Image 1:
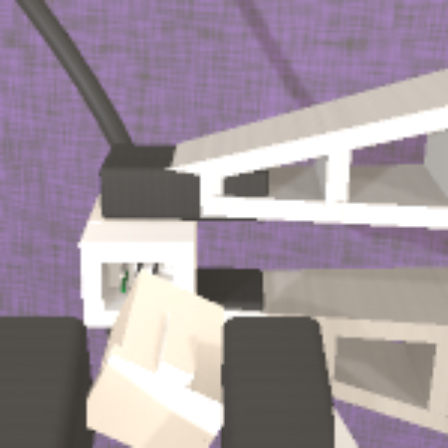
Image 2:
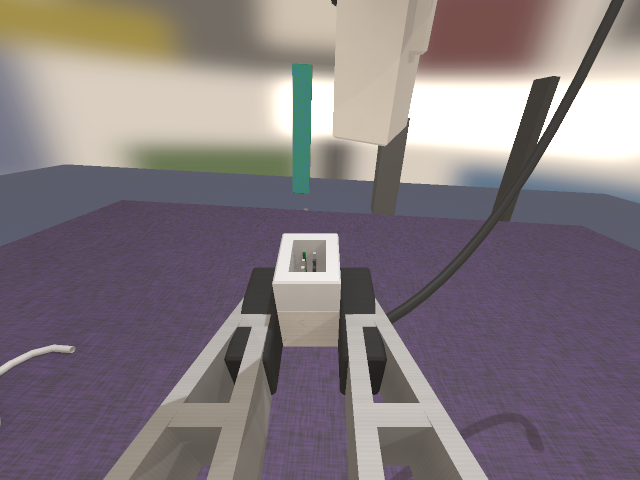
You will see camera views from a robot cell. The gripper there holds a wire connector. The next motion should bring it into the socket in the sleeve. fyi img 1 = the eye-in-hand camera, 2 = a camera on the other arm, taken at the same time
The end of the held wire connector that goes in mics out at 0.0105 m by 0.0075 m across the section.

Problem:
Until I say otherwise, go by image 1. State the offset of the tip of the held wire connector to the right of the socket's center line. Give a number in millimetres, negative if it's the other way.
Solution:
4.6
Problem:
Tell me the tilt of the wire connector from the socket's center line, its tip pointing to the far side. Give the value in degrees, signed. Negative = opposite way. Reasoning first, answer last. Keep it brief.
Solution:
If it were straight, the wire connector would be seen about 28° from end-on
It's seen about 27° from end-on
Its back end leans 28 - 27 = 1° to the near side, so its tip points to the far side
Answer: 1
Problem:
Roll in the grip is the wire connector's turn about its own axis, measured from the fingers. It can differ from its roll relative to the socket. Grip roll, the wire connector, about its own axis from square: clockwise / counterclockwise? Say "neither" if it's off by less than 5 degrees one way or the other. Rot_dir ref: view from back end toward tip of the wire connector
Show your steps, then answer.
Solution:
Across its tip, its midline runs from (127, 294) to (209, 332)
Square in the fingers, that would run from (123, 312) to (214, 314)
So it's rolled about 27° clockwise
Answer: clockwise
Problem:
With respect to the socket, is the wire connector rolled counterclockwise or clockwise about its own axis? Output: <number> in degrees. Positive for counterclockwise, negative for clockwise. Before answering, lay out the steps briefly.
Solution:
Across its tip, its midline runs from (127, 294) to (209, 332)
Matched to the socket, that would run from (123, 312) to (214, 314)
So it's rolled about 27° clockwise
Answer: -27
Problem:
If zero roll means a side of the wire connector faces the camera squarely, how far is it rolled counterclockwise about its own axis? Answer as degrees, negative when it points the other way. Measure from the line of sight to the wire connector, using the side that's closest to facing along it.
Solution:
-18
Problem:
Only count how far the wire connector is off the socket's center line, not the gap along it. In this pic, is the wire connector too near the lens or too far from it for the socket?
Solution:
Too near
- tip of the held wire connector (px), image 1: (169, 313)
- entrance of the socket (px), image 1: (137, 287)
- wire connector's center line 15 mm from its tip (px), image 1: (158, 381)
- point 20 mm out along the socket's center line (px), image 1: (124, 353)
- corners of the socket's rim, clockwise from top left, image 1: (100, 262), (173, 263), (173, 310), (102, 310)
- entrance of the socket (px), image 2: (308, 254)
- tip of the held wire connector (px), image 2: (371, 132)
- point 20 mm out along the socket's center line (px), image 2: (304, 172)
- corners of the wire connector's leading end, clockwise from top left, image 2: (332, 138), (360, 121), (406, 127), (386, 147)
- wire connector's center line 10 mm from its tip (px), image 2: (381, 46)
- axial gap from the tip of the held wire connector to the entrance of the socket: 28.9 mm
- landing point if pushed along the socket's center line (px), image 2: (357, 275)
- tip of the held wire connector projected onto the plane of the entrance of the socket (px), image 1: (178, 223)
